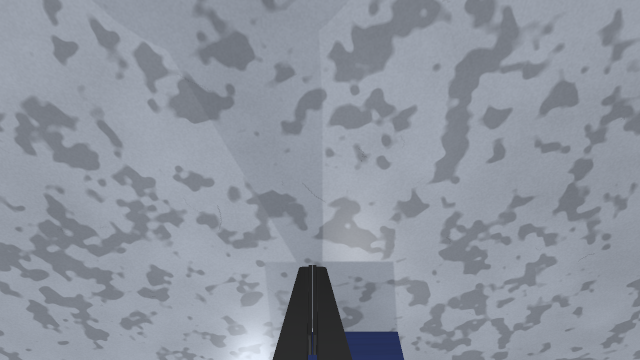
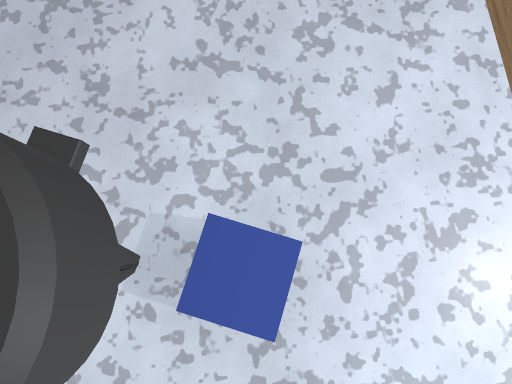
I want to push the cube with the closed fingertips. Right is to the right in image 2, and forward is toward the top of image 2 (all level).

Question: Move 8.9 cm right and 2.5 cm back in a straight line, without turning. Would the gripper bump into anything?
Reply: Yes.
